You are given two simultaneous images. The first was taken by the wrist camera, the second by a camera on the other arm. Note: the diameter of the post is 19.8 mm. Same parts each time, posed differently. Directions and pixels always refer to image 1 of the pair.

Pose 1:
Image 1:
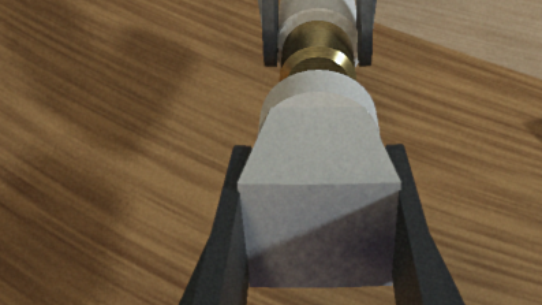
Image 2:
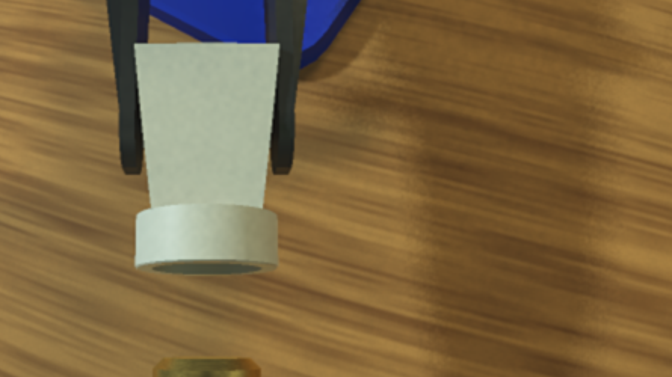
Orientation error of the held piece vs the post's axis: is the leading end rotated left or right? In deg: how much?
0 deg
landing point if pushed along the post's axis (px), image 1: (318, 84)
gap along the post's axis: 16.4 mm

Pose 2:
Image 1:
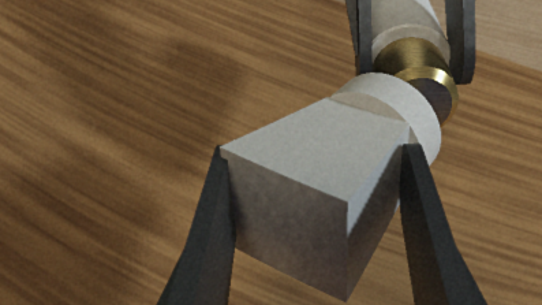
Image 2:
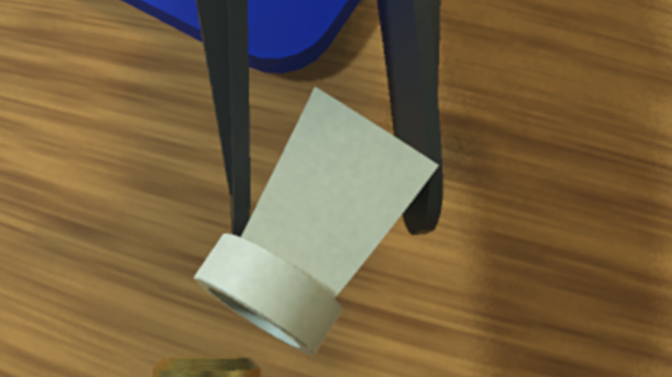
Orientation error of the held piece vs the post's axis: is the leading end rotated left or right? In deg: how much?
right, 33 deg
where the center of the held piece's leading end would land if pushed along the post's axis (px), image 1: (384, 107)
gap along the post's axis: 7.3 mm

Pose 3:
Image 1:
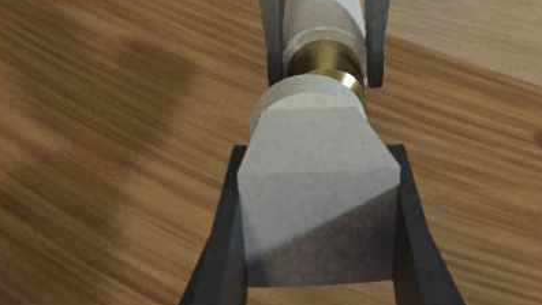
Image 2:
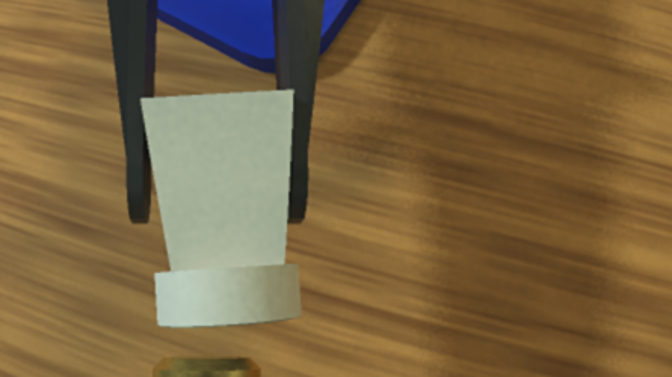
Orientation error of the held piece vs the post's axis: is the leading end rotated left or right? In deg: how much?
left, 4 deg
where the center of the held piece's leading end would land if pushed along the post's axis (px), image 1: (308, 110)
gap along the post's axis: 6.7 mm

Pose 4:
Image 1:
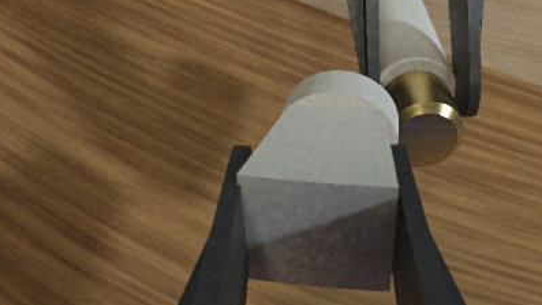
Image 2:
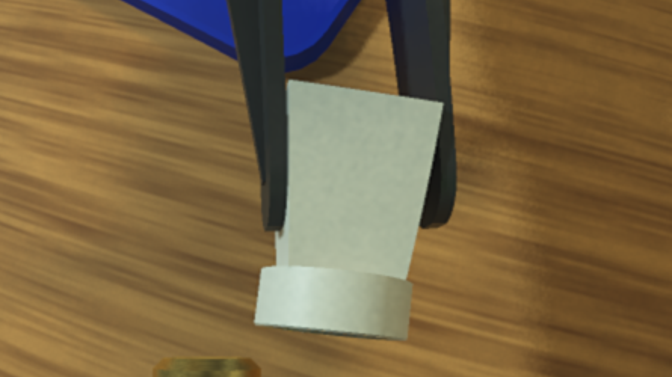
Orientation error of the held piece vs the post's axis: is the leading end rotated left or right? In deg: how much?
right, 8 deg
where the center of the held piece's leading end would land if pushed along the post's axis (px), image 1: (339, 111)
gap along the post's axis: 4.0 mm

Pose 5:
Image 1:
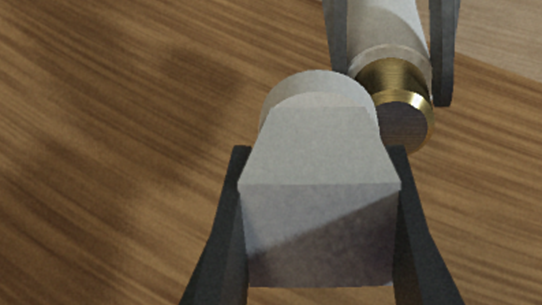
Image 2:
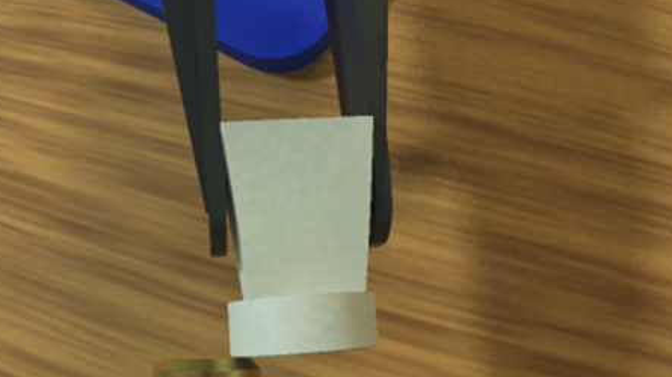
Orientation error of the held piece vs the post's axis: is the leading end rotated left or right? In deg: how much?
left, 3 deg
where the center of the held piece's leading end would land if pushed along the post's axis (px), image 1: (318, 117)
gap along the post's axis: 0.8 mm

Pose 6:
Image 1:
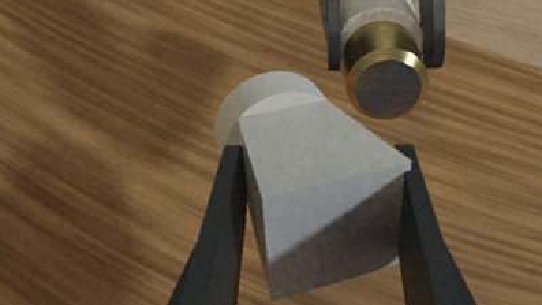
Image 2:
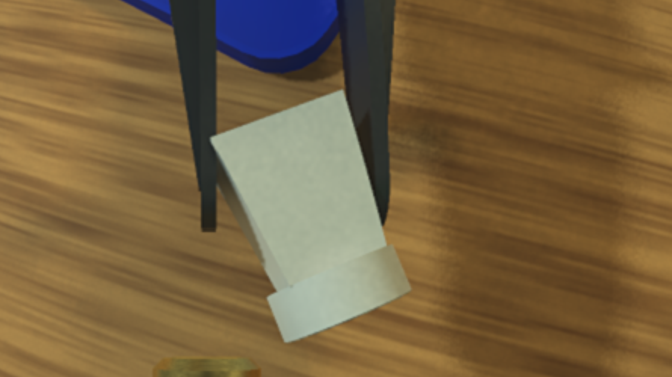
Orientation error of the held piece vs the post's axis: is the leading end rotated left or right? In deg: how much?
left, 21 deg
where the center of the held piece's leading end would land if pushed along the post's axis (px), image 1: (272, 105)
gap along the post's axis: 7.1 mm
